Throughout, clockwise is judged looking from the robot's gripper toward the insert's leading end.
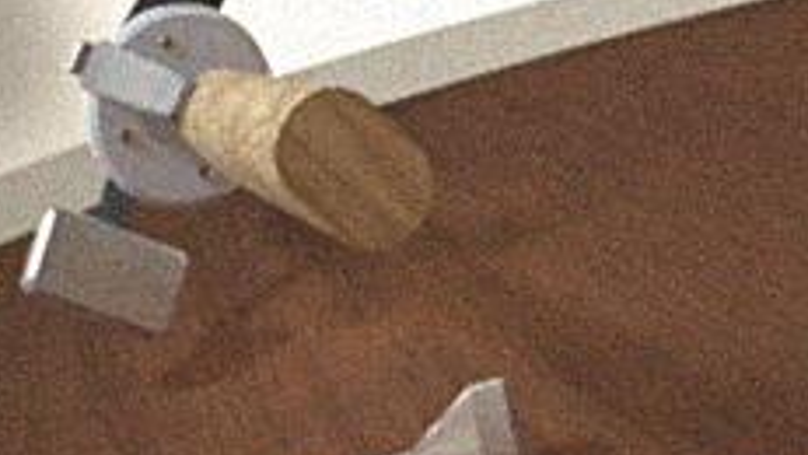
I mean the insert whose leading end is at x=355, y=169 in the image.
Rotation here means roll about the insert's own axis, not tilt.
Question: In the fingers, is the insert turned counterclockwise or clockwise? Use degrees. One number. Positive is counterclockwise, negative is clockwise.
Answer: 15

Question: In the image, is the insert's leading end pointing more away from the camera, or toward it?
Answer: toward

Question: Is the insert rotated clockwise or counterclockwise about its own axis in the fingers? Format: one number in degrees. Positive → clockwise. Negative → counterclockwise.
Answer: -15
